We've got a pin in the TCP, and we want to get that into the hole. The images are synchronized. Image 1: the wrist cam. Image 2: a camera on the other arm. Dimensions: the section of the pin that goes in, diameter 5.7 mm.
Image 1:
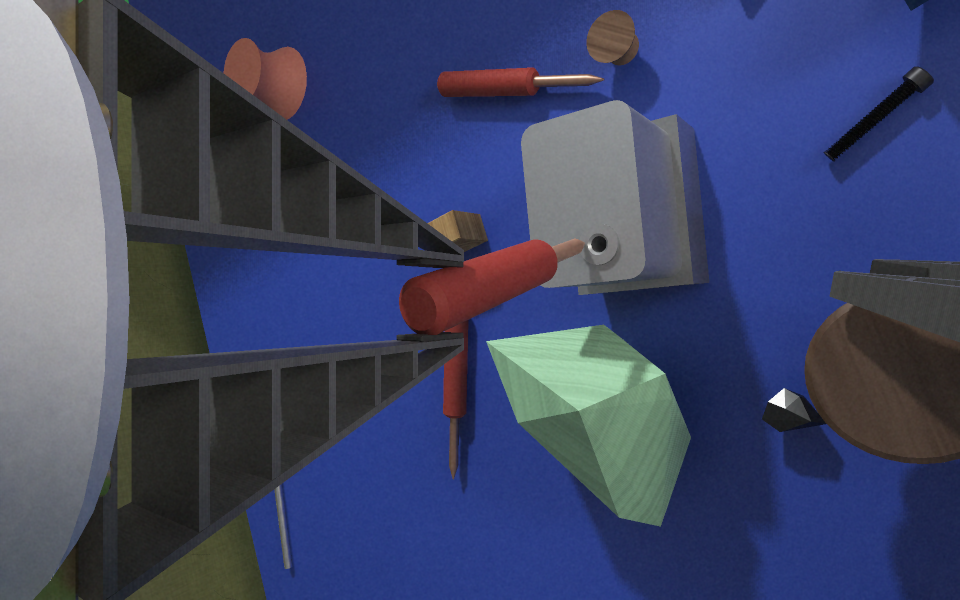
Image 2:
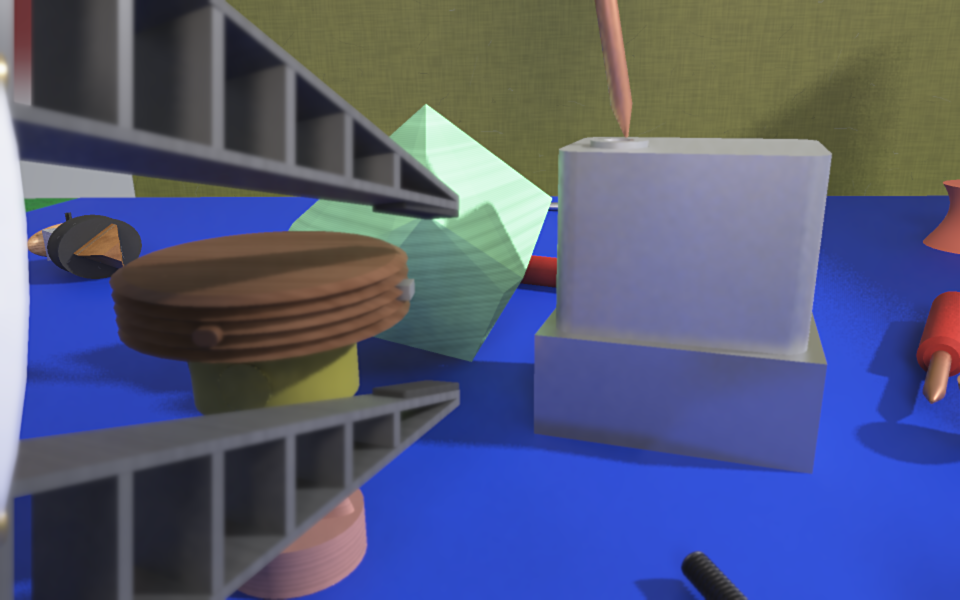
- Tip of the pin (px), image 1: (584, 243)
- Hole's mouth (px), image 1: (597, 244)
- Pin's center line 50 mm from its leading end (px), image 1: (524, 266)
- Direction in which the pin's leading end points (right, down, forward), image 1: [0.51, -0.23, 0.83]
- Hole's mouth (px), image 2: (619, 139)
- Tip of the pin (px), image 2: (626, 137)
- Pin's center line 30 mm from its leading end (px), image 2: (609, 23)
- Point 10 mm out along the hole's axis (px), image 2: (620, 101)
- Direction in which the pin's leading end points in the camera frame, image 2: [0.20, 0.95, 0.26]
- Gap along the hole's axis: 0.2 mm
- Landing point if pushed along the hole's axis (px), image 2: (626, 138)
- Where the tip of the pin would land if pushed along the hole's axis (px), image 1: (584, 243)
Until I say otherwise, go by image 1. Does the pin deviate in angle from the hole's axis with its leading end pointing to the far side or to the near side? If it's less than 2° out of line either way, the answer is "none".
Far side
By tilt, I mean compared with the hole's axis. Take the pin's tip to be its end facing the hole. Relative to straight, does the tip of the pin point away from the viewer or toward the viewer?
away
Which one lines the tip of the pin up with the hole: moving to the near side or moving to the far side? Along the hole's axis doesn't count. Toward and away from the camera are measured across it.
Near side
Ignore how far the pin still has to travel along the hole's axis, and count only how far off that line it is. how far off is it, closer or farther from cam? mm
farther, 5.4 mm
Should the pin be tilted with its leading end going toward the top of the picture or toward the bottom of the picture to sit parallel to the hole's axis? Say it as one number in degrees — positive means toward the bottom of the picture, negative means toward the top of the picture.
+10
